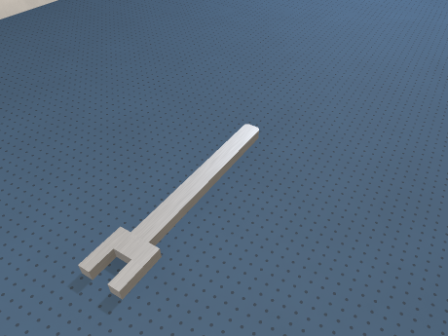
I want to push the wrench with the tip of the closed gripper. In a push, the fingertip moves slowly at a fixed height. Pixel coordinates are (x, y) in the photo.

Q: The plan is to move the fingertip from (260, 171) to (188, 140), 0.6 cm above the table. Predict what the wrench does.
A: It slides, and turns counterclockwise by about 30° (seen from above).
